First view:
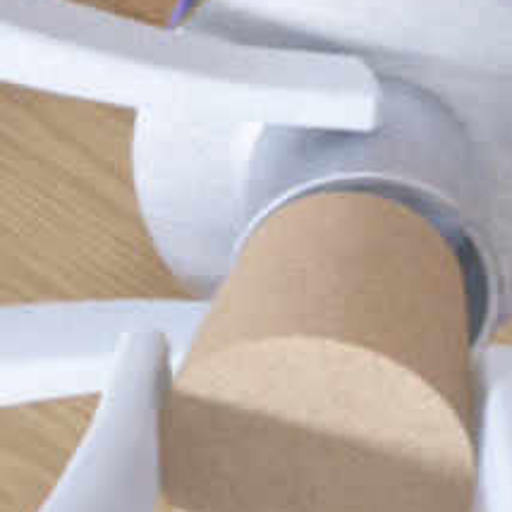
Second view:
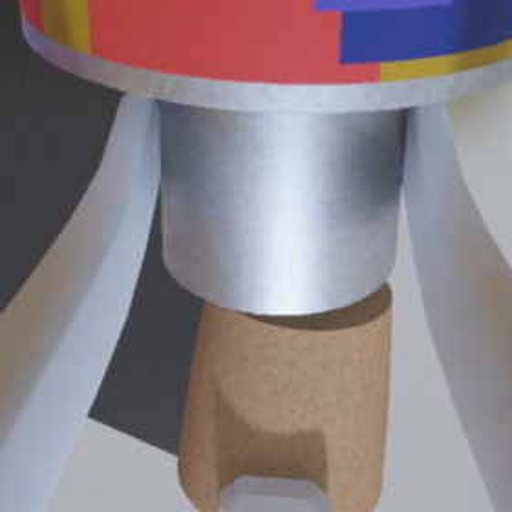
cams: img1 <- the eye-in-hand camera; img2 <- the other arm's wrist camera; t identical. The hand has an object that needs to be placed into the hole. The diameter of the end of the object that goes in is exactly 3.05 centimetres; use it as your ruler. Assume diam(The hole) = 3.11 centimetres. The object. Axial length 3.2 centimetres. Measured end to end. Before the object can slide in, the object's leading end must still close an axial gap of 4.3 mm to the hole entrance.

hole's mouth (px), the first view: (363, 300)
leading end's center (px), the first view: (349, 292)
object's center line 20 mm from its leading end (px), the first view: (327, 394)
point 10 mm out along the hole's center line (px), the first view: (364, 343)
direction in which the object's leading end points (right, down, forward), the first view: [0.14, -0.57, 0.81]
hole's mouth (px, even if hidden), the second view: (279, 250)
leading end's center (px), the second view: (301, 284)
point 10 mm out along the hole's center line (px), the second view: (277, 307)
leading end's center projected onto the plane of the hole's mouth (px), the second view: (302, 259)
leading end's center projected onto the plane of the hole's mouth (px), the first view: (350, 274)
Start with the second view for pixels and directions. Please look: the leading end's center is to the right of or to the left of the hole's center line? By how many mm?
3 mm right
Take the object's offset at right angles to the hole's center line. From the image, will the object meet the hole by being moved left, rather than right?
Yes
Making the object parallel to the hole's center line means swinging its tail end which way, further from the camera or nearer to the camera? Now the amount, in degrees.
6 degrees further
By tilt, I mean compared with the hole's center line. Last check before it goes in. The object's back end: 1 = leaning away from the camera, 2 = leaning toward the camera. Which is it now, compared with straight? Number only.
2
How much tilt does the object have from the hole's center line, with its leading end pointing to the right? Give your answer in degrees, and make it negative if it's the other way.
4
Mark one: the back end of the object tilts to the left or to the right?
left
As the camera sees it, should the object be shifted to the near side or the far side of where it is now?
the far side
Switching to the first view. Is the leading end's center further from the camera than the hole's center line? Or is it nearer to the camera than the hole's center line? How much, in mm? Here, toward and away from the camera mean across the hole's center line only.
4 mm nearer
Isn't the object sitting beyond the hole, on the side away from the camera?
No
